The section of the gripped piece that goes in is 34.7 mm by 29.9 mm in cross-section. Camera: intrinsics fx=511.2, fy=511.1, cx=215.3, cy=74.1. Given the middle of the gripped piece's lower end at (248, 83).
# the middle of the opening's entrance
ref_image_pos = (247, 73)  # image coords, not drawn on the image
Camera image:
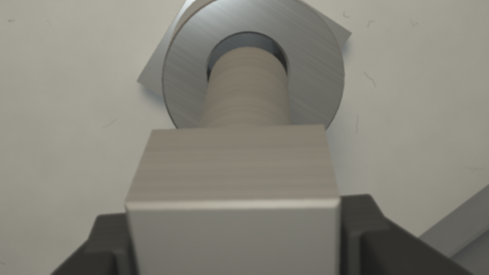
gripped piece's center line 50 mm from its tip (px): (244, 155)
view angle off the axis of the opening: 15 degrees
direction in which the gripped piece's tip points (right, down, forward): [0.08, -0.41, 0.91]

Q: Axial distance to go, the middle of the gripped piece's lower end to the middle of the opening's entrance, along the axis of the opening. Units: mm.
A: Unclear from nearly end-on: about 0 to 21 mm. A side view would settle it.
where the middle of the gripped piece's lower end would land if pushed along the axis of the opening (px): (244, 72)

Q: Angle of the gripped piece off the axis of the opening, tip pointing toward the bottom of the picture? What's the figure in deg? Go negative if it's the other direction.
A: -10

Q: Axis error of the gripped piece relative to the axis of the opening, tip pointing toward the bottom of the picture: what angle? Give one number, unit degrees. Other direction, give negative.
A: -10

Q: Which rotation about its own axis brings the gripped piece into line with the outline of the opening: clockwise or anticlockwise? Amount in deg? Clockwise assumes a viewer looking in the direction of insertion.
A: clockwise, 37 degrees

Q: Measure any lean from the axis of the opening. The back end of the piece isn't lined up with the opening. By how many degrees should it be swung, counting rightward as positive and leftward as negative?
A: +6°

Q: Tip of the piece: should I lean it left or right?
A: Left.
